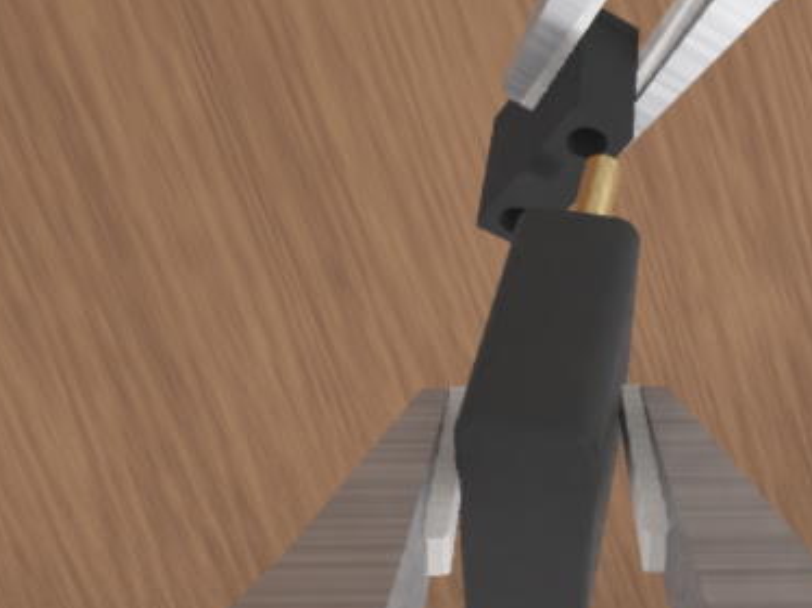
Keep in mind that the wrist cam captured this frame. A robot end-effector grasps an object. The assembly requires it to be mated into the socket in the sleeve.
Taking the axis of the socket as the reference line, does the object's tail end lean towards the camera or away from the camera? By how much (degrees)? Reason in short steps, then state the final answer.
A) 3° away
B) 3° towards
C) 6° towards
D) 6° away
Tip at (599, 222)
30 mm back along its center line: (558, 399)
If it were straight, that would be at (584, 413)
The difference has a component of 9.5 px towards the camera
At about 5.14 px/mm, that's 9.5 / 5.14 = 1.8 mm
Its tail end leans asin(1.8 / 30) = 3° that way, so its tip points away from the camera
Answer: B
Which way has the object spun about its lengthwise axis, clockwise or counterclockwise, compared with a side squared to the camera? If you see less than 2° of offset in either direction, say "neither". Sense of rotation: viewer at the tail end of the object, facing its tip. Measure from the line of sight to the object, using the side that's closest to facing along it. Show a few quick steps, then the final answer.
Across its tip, its midline runs from (584, 220) to (615, 224)
Square to the camera, that would run from (584, 218) to (615, 226)
So it's rolled about 7° counterclockwise
Answer: Counterclockwise
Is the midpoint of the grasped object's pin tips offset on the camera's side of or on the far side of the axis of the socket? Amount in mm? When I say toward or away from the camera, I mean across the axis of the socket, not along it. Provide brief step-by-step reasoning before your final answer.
Tip at (599, 222), socket at (551, 183)
Gap along the axis ≈ 14.5 mm
Pushed straight in, it lands at (605, 146)
Its miss has a component of 41.9 px towards the camera
Scale that way ≈ 5.19 px/mm
Offset = 41.9 / 5.19 = 8.1 mm
Answer: Camera's side, 8.1 mm
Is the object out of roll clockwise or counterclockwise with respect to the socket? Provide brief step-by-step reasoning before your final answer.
Across its tip, its midline runs from (584, 220) to (615, 224)
Matched to the socket, that would run from (586, 214) to (613, 230)
So it's rolled about 31° counterclockwise
Answer: Counterclockwise
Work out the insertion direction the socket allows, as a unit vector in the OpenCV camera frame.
[0.08, -0.74, 0.67]
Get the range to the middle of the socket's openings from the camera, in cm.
17.3 cm
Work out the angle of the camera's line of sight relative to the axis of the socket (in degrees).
45°
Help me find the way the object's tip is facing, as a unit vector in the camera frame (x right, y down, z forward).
[0.18, -0.68, 0.71]
